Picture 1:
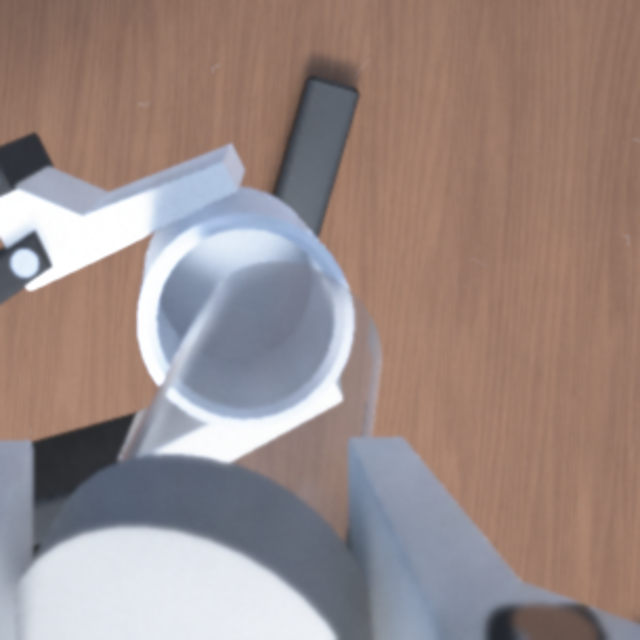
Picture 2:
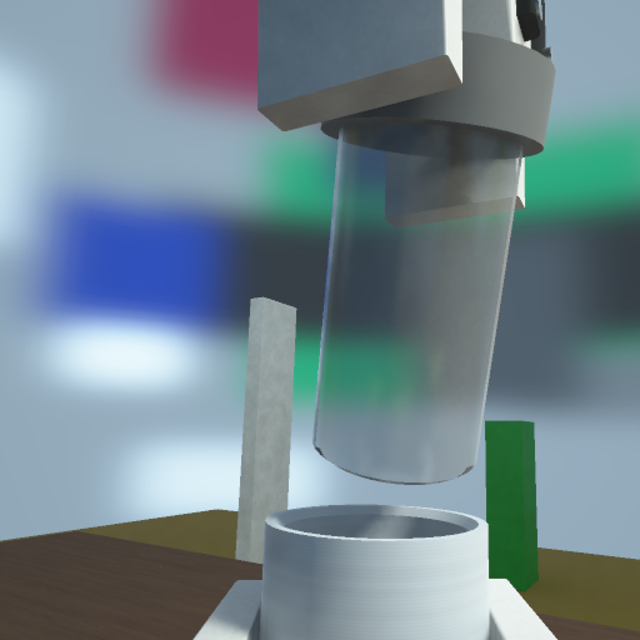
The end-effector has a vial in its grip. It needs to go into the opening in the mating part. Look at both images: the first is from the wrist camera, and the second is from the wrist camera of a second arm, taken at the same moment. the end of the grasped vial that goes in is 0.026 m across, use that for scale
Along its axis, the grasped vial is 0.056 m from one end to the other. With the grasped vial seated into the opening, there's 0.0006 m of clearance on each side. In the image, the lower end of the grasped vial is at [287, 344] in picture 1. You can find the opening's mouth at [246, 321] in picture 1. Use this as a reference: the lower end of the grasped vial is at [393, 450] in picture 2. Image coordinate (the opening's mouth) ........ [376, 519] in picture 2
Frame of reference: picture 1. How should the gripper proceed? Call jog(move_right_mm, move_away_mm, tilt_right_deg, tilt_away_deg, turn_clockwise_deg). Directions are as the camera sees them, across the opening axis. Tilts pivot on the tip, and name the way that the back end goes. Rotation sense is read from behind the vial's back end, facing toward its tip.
jog(-4.5, -2.2, 20, -7, 0)

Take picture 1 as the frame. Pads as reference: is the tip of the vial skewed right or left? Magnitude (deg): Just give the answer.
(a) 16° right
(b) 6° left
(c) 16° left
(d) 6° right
a
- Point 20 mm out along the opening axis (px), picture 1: [258, 364]
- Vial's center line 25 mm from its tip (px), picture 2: [412, 294]
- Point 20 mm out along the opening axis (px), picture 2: [378, 384]
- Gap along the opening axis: 10 mm
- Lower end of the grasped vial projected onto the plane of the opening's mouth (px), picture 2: [392, 515]
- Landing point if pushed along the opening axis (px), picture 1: [279, 324]

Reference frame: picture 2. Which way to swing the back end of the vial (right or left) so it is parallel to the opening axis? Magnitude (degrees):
5° left

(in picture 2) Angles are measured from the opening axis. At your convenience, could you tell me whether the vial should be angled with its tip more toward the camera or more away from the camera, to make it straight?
Toward

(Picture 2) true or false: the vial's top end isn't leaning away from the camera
true

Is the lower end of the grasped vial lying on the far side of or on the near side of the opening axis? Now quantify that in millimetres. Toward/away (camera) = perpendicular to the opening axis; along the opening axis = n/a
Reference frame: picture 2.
4 mm to the far side

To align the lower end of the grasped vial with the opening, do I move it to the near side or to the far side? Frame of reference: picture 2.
Near side
